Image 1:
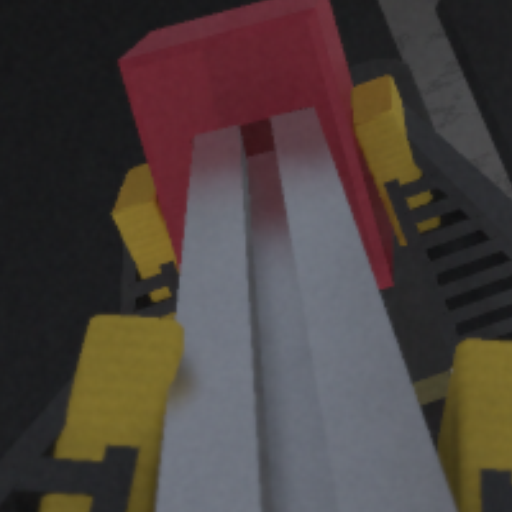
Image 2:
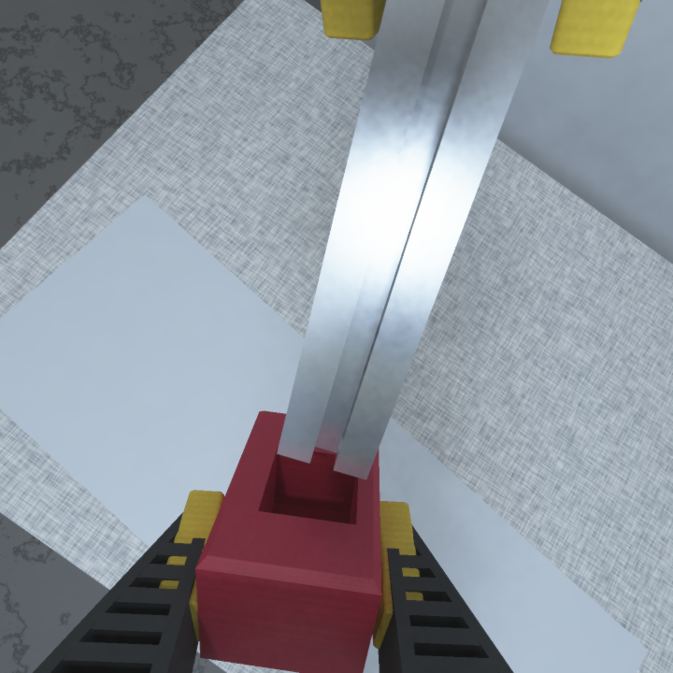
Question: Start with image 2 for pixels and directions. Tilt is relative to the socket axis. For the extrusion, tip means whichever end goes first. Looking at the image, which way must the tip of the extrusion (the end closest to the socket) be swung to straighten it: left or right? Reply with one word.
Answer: right
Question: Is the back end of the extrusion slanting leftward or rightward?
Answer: It slants rightward.
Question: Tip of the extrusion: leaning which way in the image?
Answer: Left
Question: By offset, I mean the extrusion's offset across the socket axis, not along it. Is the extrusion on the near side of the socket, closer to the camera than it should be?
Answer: No
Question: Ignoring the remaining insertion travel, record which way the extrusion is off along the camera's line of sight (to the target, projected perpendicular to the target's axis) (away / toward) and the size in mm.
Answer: Away, 3 mm
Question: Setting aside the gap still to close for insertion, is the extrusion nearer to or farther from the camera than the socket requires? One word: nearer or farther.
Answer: farther
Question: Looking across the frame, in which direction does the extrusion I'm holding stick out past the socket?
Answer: To the right.
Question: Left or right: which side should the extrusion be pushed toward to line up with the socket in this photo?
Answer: left
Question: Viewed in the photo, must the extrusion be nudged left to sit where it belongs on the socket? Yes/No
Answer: Yes
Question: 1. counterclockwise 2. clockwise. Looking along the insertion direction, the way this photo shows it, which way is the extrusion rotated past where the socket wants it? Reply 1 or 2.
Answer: 2
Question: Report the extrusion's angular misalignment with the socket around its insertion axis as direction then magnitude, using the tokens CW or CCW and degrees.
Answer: CW 3
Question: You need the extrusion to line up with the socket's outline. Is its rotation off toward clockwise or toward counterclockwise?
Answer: It's off toward clockwise.
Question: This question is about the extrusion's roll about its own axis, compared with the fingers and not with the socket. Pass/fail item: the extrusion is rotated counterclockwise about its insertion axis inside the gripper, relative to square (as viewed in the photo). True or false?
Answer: True
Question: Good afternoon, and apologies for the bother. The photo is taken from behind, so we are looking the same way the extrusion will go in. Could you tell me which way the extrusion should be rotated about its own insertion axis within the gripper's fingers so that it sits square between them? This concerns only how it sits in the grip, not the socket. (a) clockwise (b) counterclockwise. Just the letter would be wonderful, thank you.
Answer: a
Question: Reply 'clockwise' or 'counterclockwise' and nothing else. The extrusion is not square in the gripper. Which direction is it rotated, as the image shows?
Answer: counterclockwise
